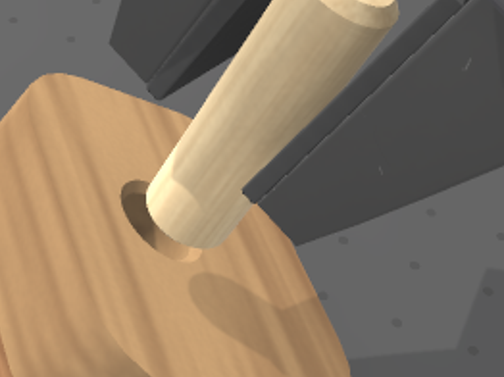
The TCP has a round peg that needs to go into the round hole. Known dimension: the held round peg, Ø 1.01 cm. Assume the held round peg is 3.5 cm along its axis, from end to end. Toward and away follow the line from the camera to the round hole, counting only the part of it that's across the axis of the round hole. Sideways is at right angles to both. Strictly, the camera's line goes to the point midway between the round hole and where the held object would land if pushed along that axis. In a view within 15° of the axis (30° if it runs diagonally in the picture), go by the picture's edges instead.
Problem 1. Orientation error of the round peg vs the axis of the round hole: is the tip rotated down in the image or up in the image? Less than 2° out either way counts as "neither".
Down

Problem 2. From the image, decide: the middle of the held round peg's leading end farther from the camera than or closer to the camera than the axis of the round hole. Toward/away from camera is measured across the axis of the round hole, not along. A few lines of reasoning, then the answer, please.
Tip at (183, 218), round hole at (162, 220)
Gap along the axis ≈ 7.5 mm
Pushed straight in, it lands at (141, 259)
Its miss has a component of 41.8 px closer to the camera
Scale that way ≈ 4.35 px/mm
Offset = 41.8 / 4.35 = 9.6 mm
So: Closer

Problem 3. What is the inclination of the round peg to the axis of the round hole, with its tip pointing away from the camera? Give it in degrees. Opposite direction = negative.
13
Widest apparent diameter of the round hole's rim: 86 px
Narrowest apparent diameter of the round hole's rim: 42 px
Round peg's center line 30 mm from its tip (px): (328, 17)
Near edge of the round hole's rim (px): (146, 235)
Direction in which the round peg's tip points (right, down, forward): [-0.40, 0.61, 0.69]
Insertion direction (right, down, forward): [-0.60, 0.61, 0.52]
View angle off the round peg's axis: 48°
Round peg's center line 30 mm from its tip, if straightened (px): (381, 25)
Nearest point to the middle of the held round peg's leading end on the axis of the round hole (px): (201, 181)
